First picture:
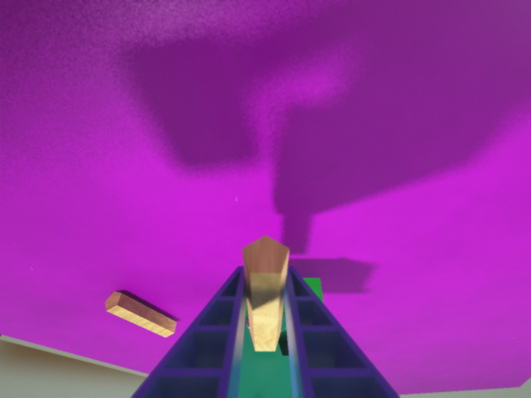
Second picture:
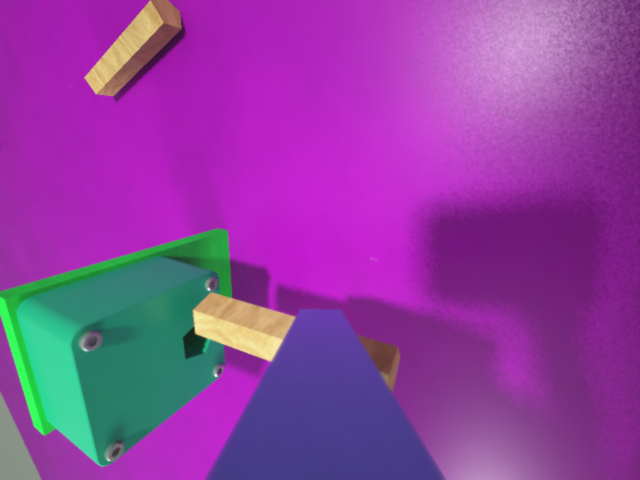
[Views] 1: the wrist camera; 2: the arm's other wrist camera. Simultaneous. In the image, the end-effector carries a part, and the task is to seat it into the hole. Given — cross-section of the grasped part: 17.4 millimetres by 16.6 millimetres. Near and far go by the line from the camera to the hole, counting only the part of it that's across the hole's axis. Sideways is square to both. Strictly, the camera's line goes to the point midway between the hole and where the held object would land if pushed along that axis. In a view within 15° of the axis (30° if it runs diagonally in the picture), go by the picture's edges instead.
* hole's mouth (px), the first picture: (291, 340)
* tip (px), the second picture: (207, 313)

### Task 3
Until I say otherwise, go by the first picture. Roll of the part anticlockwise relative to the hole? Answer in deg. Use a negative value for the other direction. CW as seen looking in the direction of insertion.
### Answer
0

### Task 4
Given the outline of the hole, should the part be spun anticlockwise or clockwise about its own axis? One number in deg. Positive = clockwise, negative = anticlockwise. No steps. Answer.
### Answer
0
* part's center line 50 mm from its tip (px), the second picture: (313, 348)
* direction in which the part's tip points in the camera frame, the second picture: [-0.90, -0.15, 0.41]
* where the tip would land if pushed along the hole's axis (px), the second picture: (195, 308)
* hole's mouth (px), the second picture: (198, 339)
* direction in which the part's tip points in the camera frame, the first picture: [0.00, 0.72, 0.69]
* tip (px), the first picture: (265, 336)
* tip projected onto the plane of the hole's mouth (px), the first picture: (265, 340)
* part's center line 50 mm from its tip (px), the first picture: (265, 293)
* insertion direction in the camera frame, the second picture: [-0.87, -0.17, 0.46]

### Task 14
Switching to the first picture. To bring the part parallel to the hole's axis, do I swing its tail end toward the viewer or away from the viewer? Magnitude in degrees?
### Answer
toward, 3°

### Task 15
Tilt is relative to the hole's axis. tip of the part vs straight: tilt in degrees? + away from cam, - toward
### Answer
-3°

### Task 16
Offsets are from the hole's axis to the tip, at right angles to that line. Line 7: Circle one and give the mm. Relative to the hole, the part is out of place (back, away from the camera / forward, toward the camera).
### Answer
Forward, toward the camera, 2.4 mm

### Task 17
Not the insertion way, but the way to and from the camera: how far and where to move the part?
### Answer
2.4 mm farther from the camera
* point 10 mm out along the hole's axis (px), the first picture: (292, 335)
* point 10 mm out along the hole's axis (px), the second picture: (214, 346)
